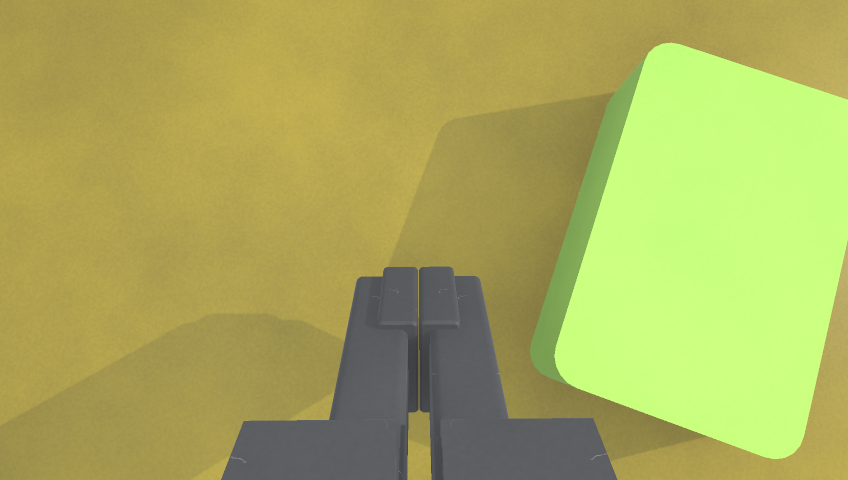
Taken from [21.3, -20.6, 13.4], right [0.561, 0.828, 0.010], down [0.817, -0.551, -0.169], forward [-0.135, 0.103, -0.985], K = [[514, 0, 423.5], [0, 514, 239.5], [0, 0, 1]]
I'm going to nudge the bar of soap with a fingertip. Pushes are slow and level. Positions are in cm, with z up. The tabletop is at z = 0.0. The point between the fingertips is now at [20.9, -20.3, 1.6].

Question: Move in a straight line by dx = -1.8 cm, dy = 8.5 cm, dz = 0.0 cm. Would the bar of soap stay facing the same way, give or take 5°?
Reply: No.
